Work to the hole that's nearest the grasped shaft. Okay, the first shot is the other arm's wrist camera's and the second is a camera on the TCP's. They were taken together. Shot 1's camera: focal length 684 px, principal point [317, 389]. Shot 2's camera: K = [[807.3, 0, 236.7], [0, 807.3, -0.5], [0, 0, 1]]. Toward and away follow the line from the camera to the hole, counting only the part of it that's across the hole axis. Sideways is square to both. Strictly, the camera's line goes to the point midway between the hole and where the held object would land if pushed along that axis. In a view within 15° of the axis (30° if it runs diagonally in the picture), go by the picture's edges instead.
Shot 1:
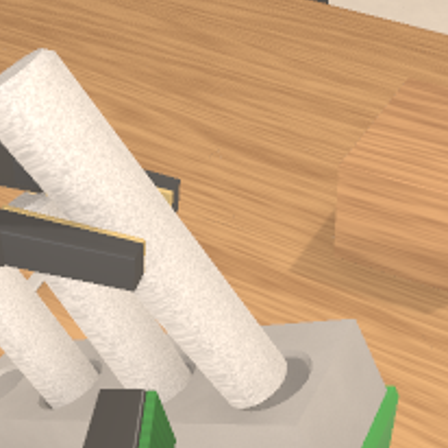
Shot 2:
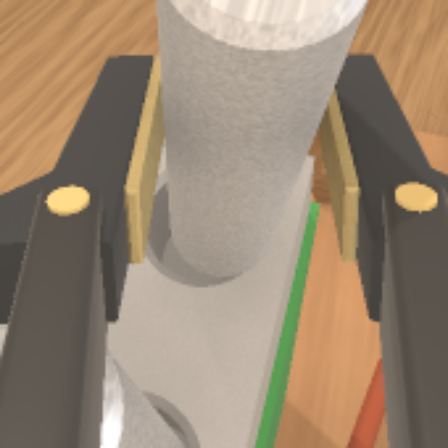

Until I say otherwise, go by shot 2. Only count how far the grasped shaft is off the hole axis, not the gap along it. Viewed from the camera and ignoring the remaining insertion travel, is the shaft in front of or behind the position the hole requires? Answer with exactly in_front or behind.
in_front

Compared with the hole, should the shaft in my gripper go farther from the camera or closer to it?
It should go farther from the camera.

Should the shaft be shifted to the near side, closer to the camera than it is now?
No

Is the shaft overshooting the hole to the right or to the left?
right

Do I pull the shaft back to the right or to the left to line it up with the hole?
left

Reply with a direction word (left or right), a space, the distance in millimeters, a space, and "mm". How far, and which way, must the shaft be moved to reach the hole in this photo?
left 4.1 mm

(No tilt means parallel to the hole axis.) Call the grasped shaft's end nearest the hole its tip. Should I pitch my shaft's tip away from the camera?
No.

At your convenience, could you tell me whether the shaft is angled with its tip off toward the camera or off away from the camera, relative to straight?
Away

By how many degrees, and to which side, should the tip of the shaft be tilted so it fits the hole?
4.4° to the right

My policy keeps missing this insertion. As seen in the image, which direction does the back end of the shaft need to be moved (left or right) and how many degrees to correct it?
Left, 4.4 degrees
